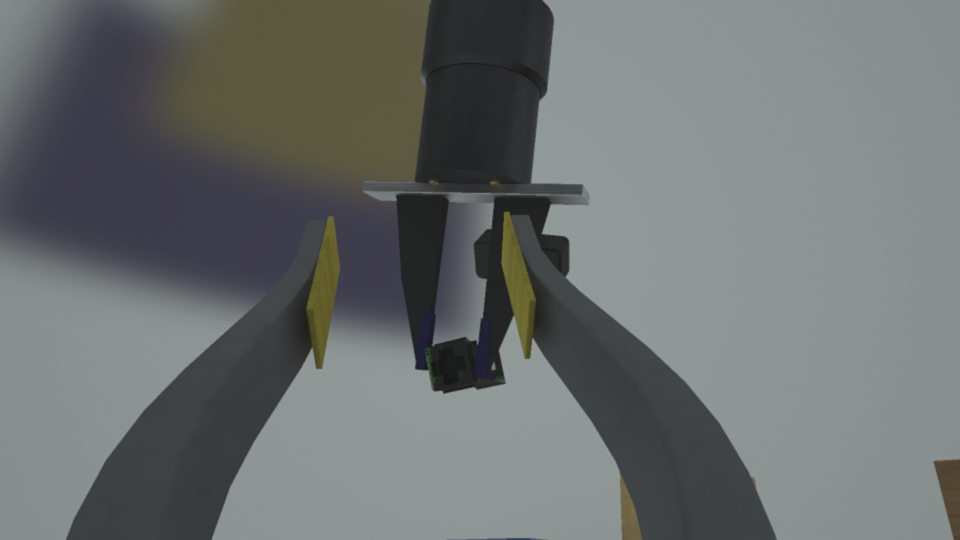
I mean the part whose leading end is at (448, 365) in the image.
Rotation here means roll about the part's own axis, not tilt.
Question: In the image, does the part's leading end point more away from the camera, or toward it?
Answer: Toward
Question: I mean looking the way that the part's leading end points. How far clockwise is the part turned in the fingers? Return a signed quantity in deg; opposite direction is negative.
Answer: +19
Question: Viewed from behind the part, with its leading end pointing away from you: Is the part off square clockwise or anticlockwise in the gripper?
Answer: Clockwise
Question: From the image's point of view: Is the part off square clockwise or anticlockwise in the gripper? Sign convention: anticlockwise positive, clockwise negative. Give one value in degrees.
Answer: +19
